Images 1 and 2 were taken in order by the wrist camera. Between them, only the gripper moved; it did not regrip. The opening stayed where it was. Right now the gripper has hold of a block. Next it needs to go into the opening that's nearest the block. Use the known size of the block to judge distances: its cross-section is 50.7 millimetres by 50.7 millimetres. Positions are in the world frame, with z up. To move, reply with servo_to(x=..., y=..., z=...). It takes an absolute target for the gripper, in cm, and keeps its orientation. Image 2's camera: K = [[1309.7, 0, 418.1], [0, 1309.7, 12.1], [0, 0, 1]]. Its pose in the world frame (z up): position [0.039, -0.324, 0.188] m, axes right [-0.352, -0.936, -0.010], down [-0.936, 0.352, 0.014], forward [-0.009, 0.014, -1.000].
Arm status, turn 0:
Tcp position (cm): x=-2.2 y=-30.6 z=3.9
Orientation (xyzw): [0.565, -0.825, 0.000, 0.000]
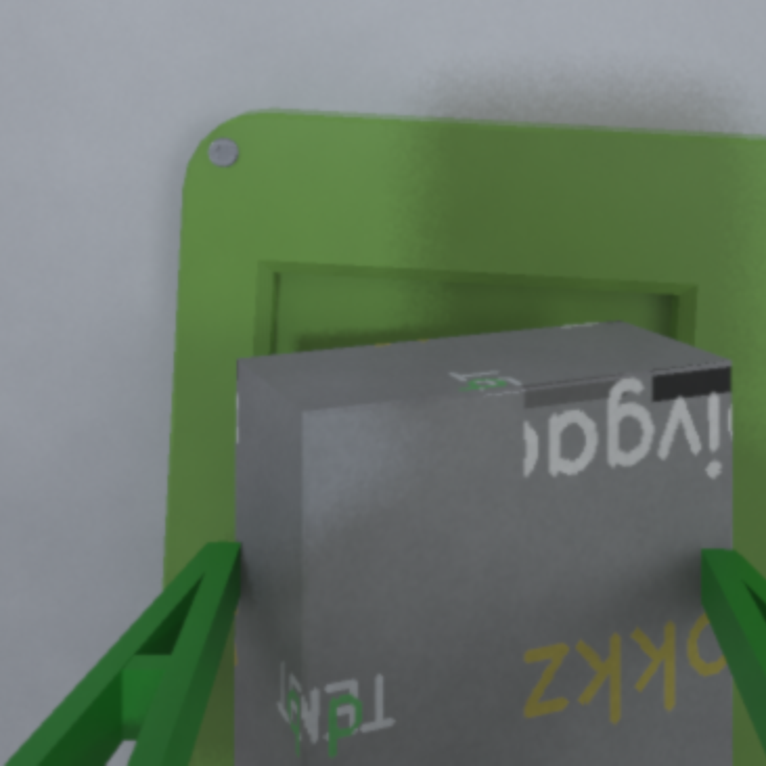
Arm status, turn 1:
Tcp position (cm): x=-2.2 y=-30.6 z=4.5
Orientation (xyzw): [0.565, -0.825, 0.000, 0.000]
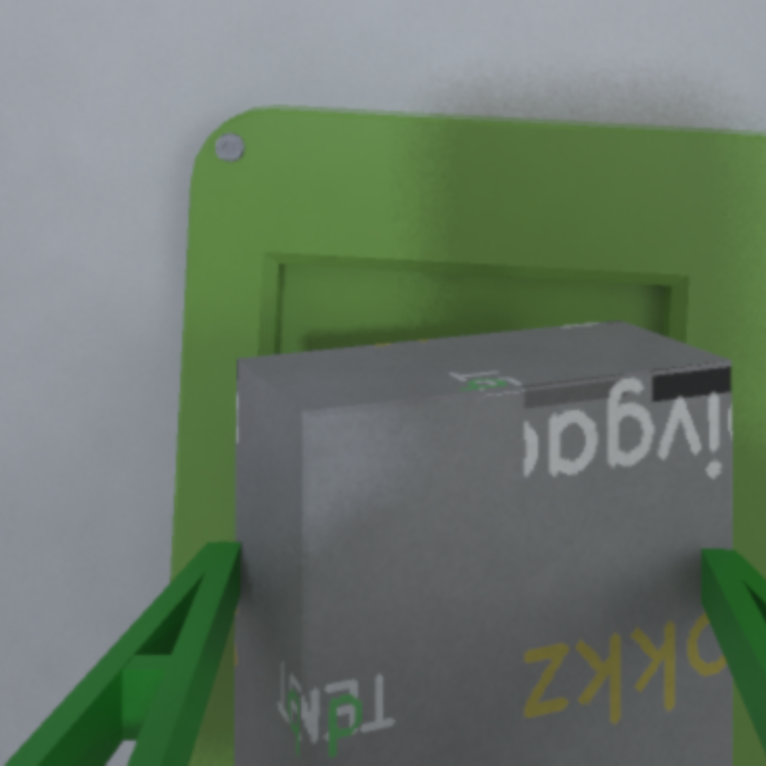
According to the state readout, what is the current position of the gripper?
x=-2.2 y=-30.6 z=4.5
